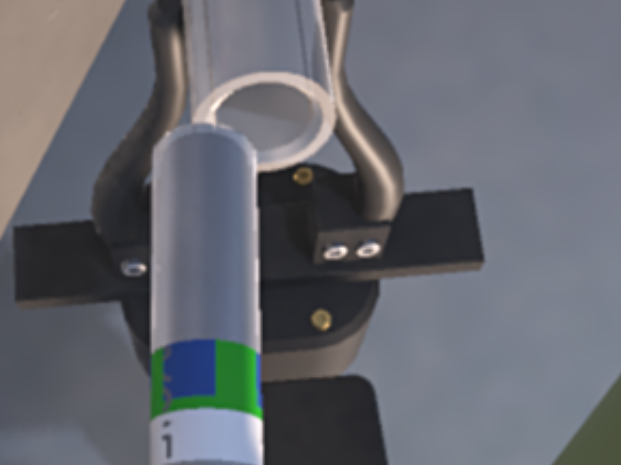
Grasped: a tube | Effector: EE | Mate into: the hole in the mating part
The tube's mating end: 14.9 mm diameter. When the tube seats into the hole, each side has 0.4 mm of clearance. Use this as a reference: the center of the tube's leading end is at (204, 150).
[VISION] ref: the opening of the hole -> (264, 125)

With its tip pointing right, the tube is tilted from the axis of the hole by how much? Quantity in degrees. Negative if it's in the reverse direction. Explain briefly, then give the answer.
Tip at (204, 150)
30 mm back along its center line: (205, 344)
If it were straight, that would be at (219, 334)
The difference has a component of 15.6 px left
At about 7.31 px/mm, that's 15.6 / 7.31 = 2.1 mm
Its rear end leans asin(2.1 / 30) = 4° that way, so its tip points right
Answer: +4
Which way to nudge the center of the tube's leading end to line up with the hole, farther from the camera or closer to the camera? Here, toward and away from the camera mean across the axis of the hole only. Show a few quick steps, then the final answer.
Tip at (204, 150), hole at (264, 125)
Gap along the axis ≈ 8.4 mm
Pushed straight in, it lands at (200, 103)
Its miss has a component of 28.6 px closer to the camera
Scale that way ≈ 4.57 px/mm
Offset = 28.6 / 4.57 = 6.3 mm
Answer: Farther
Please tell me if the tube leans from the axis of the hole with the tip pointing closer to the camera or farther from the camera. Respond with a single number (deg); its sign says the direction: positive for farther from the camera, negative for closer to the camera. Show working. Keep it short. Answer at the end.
If it were straight, the tube would be seen about 52° from end-on
It's seen about 57° from end-on
Its rear end leans 57 - 52 = 5° farther from the camera, so its tip points closer to the camera
Answer: -5
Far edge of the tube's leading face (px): (208, 175)
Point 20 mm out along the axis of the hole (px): (276, 236)
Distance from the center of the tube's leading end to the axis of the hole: 11.2 mm
